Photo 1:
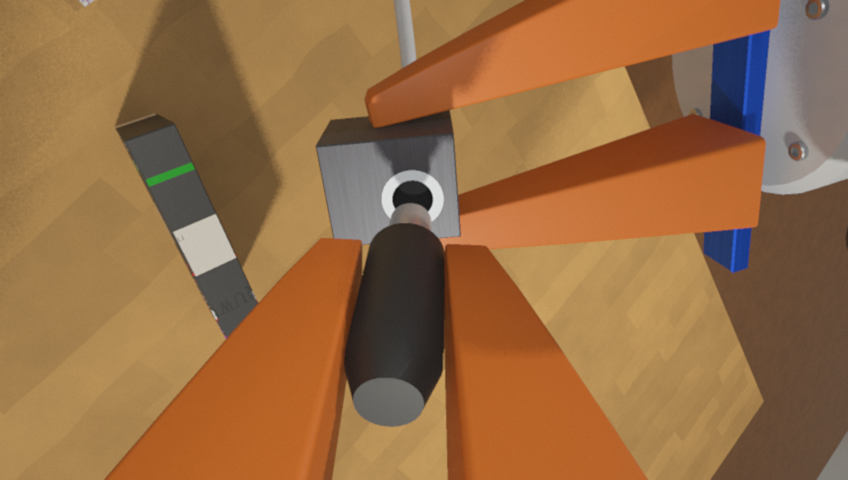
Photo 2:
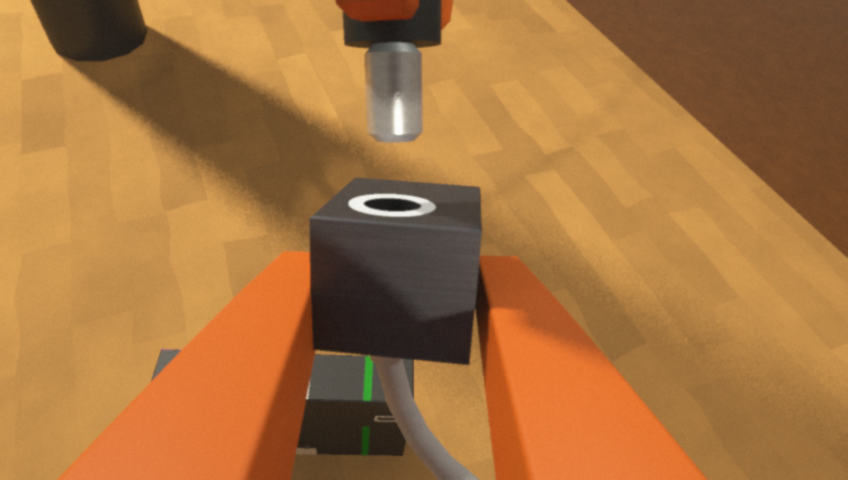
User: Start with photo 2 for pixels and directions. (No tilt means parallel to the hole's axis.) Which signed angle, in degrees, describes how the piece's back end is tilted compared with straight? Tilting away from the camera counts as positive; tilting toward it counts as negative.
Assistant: +3.4°
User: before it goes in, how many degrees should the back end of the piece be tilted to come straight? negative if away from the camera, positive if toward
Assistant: +3.4°
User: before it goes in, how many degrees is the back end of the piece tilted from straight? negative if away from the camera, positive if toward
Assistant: -3.4°
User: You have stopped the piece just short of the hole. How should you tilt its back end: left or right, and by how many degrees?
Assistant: Right, 3.9°
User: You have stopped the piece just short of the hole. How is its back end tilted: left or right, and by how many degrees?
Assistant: Left, 3.9°
